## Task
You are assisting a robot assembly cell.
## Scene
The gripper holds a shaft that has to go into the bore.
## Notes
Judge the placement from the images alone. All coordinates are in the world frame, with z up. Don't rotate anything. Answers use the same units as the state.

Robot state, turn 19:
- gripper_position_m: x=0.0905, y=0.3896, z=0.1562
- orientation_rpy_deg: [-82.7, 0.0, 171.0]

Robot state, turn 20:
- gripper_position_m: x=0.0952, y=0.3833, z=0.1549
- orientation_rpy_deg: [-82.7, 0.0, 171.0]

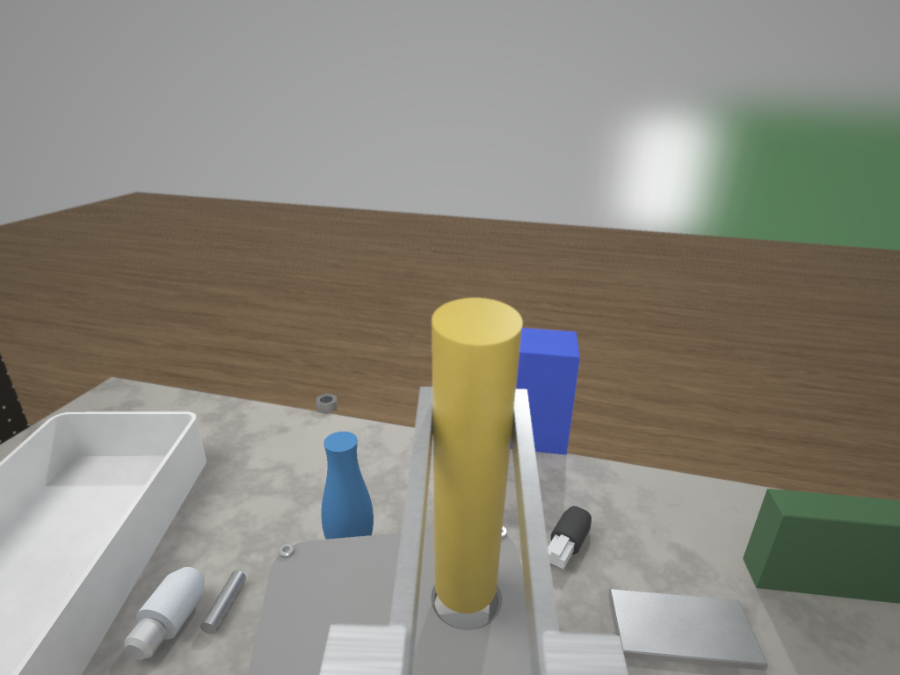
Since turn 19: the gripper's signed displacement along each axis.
x=0.0047, y=-0.0063, z=-0.0013

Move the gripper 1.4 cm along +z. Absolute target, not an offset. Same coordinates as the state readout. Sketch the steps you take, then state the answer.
Now at x=0.0952, y=0.3833, z=0.1549
Move by x=0.0000, y=0.0000, z=0.0140
x: 0.0952 + 0.0000 = 0.0952
y: 0.3833 + 0.0000 = 0.3833
z: 0.1549 + 0.0140 = 0.1689
Final answer: x=0.0952, y=0.3833, z=0.1689

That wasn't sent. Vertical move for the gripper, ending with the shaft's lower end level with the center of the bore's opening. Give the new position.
x=0.0952, y=0.3833, z=0.1470
